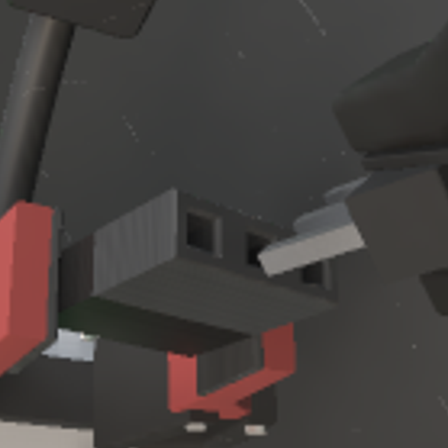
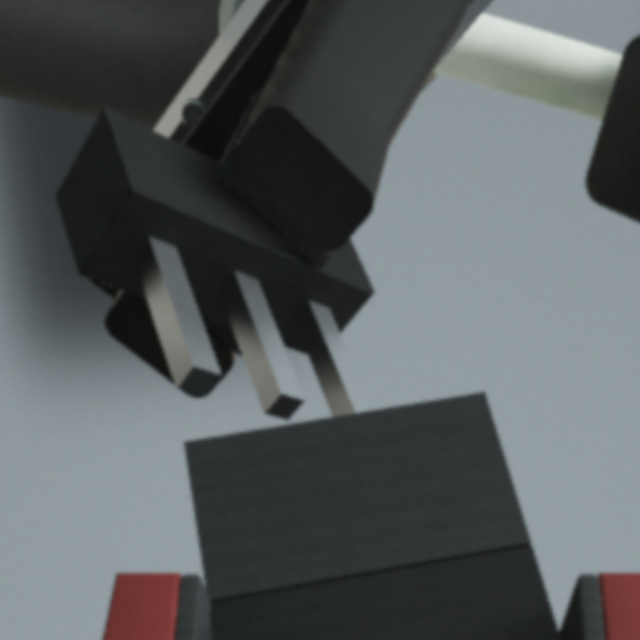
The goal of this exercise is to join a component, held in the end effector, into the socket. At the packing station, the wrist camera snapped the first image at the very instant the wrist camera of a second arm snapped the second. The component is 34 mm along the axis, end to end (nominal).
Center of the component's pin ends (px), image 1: [302, 229]
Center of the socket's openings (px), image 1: [262, 250]
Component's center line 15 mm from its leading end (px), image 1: [380, 203]
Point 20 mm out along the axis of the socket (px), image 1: [356, 209]
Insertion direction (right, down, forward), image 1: [-0.76, 0.31, 0.57]
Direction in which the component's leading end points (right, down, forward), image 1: [-0.84, 0.27, 0.47]
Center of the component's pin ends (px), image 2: [284, 407]
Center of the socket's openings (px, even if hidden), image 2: [337, 444]
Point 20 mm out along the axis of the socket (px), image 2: [309, 319]
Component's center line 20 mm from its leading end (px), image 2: [238, 286]
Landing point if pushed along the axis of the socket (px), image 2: [289, 431]
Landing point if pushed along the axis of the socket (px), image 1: [286, 236]

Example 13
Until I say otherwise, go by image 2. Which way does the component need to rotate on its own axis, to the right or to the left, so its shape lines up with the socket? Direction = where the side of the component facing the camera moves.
Left

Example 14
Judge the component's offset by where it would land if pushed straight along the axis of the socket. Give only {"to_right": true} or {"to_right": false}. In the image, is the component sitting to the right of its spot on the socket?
{"to_right": false}

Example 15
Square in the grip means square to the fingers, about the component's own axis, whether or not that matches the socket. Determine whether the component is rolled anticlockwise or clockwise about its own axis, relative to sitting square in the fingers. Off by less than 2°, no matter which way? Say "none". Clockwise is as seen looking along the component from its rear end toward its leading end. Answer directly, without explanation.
Clockwise

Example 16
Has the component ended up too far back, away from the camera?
No

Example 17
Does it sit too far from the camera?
No.

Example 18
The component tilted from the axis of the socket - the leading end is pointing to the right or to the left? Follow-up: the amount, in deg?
8° right

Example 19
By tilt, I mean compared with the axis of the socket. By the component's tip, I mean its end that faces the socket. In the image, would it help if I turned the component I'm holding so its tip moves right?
No

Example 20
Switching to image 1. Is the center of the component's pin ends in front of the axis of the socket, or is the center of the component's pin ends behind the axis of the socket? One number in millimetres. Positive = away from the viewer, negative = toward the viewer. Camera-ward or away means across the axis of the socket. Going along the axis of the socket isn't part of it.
+7
